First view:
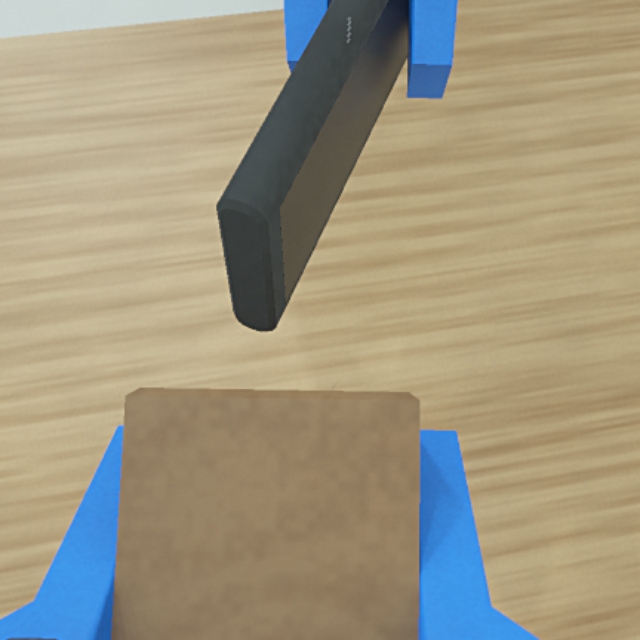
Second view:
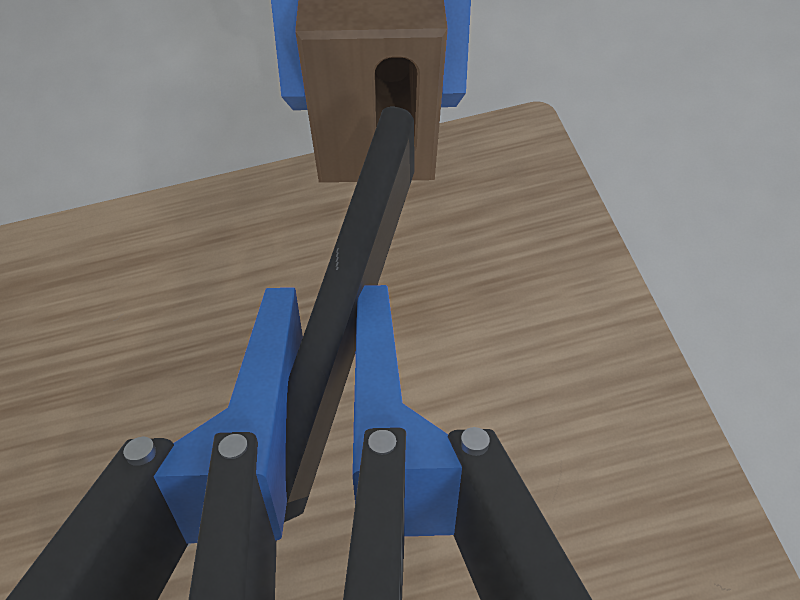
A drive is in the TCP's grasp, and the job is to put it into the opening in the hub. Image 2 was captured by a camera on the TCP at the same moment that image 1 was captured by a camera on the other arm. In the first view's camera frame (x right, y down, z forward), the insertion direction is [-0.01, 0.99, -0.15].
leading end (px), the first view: x=246, y=276
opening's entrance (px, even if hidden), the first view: x=252, y=422
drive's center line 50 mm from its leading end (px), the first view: x=358, y=61
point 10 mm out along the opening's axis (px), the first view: x=254, y=360
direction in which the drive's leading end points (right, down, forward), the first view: [-0.32, 0.85, -0.42]
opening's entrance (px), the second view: x=395, y=113
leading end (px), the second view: x=400, y=141
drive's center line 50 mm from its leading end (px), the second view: x=338, y=327
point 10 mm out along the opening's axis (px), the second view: x=397, y=137
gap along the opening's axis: 21 mm
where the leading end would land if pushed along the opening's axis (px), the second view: x=397, y=88
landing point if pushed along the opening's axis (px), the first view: x=241, y=411

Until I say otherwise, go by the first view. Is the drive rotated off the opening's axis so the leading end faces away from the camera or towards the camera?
towards

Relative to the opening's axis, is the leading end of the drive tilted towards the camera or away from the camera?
towards

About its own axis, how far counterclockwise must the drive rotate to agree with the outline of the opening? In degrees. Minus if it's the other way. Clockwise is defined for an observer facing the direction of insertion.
0.0

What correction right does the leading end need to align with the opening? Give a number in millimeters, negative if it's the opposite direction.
2

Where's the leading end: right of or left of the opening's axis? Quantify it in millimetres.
left, 2 mm

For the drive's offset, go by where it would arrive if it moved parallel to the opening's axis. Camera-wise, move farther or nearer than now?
Farther

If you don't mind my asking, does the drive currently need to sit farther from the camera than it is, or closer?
farther

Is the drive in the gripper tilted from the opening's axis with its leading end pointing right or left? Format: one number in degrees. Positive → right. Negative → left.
-21.0

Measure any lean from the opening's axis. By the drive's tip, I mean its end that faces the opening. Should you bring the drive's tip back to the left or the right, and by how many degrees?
The right, 21.0°

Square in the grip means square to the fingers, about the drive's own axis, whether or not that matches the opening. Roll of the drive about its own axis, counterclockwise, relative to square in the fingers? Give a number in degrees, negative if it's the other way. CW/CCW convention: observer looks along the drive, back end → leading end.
2.9

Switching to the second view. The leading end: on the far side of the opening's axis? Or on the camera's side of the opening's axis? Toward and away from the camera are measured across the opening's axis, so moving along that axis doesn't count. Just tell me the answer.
camera's side

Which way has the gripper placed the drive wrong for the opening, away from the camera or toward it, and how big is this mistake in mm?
Toward the camera, 8 mm.

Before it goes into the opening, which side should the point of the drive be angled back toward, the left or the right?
It should be angled back toward the left.
